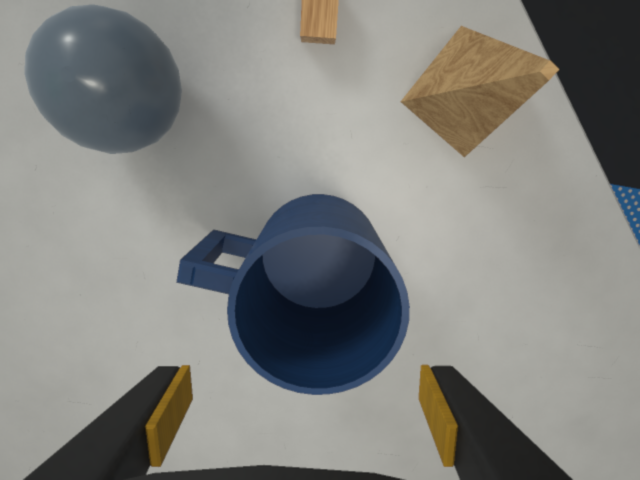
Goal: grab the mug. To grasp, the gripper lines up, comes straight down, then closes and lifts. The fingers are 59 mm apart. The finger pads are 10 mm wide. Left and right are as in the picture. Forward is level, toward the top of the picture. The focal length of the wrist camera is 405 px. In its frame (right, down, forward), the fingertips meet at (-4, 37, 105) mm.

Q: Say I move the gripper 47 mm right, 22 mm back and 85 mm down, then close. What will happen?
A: It's held firmly, and lifts cleanly.

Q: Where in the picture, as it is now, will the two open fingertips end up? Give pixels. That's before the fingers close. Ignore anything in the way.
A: (348, 317) and (472, 317)

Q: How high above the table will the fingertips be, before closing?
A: 89 mm

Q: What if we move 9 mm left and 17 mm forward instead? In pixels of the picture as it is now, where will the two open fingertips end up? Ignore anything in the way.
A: (150, 322) and (387, 322)

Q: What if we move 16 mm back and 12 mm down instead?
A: (207, 406) and (405, 406)

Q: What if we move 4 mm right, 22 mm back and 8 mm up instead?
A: (204, 478) and (436, 478)

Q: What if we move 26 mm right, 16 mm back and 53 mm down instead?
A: (302, 338) and (450, 338)

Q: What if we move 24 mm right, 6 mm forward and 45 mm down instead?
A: (294, 294) and (456, 294)

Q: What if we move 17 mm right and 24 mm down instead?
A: (270, 336) and (455, 336)
